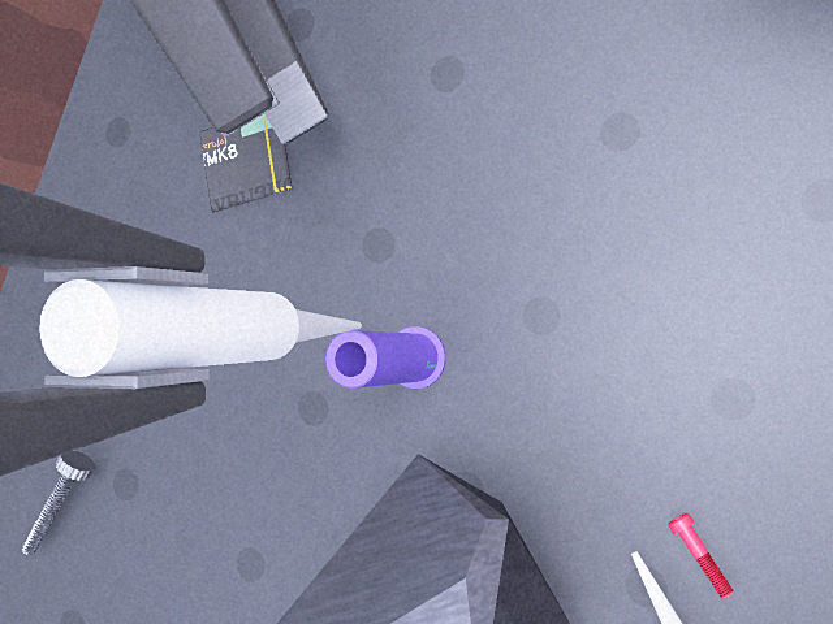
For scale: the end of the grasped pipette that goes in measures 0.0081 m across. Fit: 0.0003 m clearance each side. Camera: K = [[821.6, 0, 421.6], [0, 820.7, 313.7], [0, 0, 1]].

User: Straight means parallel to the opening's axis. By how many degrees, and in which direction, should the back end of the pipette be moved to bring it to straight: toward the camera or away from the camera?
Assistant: 2°, away from the camera
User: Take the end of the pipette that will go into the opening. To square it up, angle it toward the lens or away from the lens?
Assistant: Toward the lens
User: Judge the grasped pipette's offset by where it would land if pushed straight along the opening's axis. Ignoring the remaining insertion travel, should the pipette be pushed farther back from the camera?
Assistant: Yes.
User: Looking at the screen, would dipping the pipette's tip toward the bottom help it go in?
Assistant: Yes
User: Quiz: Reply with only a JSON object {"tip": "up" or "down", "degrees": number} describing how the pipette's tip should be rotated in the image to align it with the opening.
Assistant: {"tip": "down", "degrees": 2}
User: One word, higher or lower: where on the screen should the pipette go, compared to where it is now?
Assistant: lower
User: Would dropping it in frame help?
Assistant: Yes
